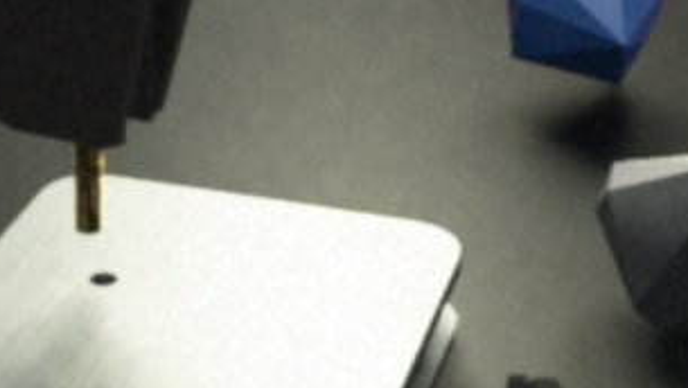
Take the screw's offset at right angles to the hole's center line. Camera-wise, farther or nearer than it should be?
Farther
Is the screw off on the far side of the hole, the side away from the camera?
Yes
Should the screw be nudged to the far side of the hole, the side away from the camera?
No
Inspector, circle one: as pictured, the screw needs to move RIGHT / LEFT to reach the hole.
Right
